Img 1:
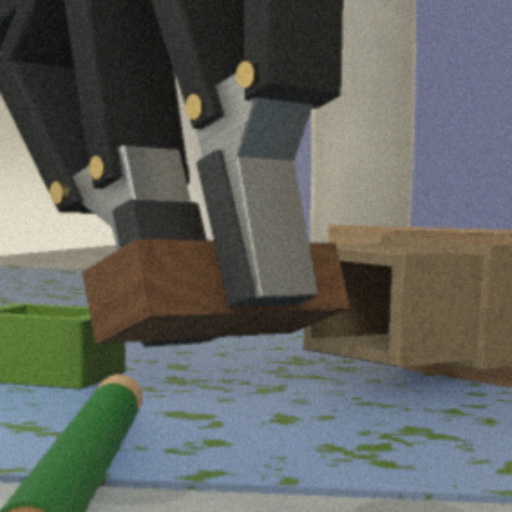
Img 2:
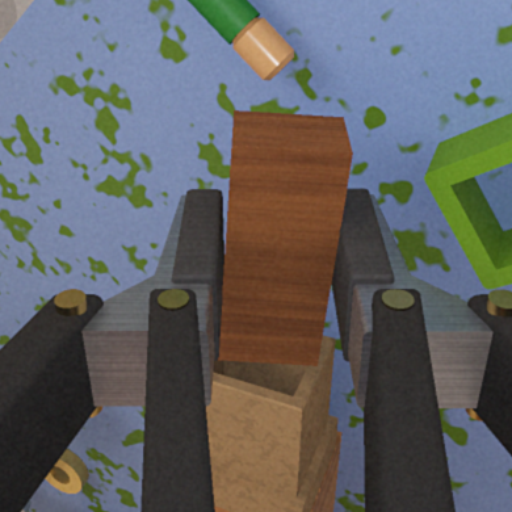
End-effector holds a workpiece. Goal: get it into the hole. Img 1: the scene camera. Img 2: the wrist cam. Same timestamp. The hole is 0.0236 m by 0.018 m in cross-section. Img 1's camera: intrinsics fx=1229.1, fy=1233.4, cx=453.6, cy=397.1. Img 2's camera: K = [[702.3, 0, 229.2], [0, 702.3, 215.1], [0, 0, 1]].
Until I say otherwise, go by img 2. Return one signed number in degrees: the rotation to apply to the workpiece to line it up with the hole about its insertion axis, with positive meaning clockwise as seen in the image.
22

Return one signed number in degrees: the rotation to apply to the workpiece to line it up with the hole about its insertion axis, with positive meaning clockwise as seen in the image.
22

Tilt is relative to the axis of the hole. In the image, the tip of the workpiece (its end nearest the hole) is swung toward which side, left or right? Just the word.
left

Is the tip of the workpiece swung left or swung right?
It's swung left.

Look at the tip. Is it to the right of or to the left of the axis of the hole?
right

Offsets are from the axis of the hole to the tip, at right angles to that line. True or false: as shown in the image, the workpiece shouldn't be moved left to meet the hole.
False

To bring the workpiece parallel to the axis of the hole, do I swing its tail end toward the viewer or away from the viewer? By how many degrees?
1 deg away

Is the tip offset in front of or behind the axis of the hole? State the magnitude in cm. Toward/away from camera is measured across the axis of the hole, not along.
0.4 cm in front

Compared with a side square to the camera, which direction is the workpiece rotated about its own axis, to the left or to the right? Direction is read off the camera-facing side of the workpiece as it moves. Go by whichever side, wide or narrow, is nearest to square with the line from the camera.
right

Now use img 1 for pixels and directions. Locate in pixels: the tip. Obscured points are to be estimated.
(313, 289)

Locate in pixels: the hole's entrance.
(350, 303)

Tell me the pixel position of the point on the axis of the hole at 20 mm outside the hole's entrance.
(281, 306)

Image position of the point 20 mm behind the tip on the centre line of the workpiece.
(236, 290)

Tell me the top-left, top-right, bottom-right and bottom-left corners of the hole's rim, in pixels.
(314, 257), (393, 266), (388, 352), (311, 339)

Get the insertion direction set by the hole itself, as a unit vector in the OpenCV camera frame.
[0.64, -0.09, 0.76]

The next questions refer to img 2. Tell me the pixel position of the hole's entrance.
(255, 353)

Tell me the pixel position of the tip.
(267, 338)

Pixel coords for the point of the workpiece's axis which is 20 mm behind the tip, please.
(276, 260)

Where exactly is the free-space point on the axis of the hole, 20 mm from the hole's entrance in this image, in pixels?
(256, 278)

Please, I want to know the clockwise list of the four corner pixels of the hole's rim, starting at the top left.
(222, 315), (320, 341), (293, 396), (188, 364)

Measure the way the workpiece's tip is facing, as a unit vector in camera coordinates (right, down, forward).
[-0.05, 0.84, 0.53]

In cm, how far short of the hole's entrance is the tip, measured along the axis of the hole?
0.8 cm

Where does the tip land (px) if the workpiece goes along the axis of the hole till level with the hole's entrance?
(266, 366)

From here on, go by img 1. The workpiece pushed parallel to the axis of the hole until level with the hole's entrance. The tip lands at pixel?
(339, 288)

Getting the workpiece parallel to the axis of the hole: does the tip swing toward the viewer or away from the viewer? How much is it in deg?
4 deg away

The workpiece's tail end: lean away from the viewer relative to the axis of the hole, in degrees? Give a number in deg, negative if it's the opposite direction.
4
